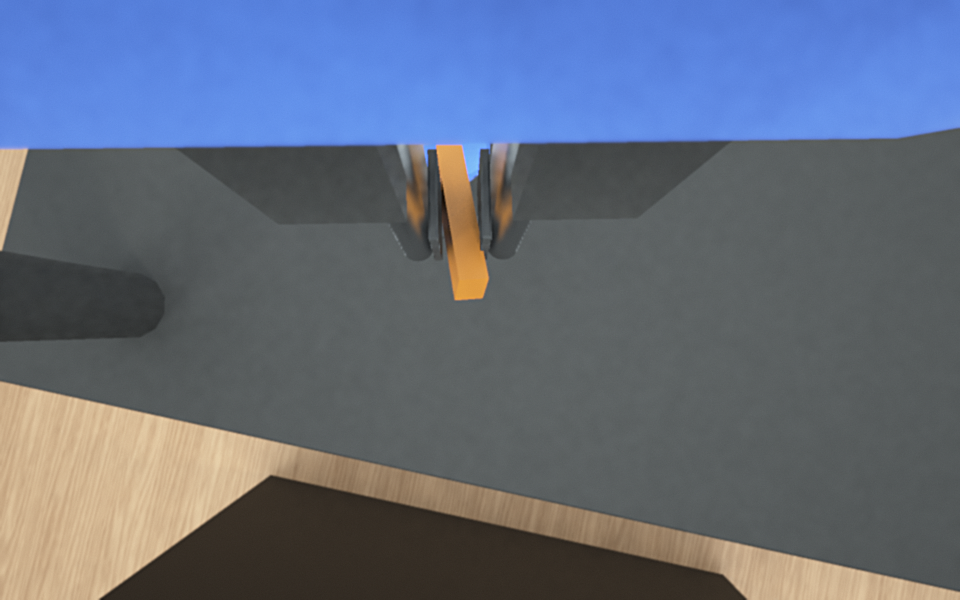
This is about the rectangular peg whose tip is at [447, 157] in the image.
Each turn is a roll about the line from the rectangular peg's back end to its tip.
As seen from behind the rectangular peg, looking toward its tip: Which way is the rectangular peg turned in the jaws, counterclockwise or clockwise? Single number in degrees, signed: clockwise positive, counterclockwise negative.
7.4

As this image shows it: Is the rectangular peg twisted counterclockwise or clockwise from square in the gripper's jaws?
clockwise

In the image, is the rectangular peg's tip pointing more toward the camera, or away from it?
away
